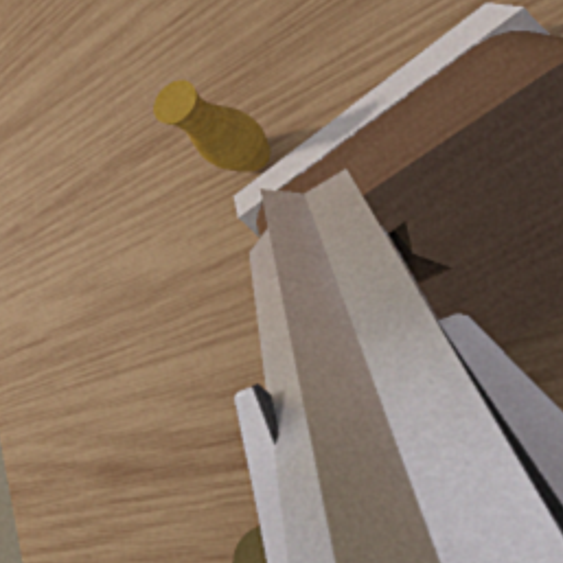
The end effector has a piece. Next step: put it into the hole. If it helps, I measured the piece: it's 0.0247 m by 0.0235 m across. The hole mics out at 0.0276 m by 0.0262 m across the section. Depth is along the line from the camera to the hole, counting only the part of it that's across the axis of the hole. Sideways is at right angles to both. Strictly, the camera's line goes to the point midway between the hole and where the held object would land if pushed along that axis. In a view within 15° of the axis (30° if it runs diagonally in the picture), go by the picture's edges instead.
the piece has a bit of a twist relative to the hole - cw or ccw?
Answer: cw

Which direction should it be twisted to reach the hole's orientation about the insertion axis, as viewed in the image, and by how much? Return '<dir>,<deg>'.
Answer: counterclockwise,10

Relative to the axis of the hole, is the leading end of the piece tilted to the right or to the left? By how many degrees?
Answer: 2° right

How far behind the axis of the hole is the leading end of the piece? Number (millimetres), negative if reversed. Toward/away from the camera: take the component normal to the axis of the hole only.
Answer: -32.2

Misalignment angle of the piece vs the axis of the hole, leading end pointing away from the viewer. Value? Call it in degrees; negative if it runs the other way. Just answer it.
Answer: -1

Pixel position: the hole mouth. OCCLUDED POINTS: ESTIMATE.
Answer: (381,272)

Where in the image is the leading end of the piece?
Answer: (310,224)

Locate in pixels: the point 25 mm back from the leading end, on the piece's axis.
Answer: (330,281)

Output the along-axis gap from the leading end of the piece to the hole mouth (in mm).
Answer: 28.0

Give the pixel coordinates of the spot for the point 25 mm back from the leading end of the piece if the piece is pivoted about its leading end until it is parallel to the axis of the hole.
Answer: (335,276)

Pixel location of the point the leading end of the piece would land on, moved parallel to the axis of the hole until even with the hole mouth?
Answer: (290,183)
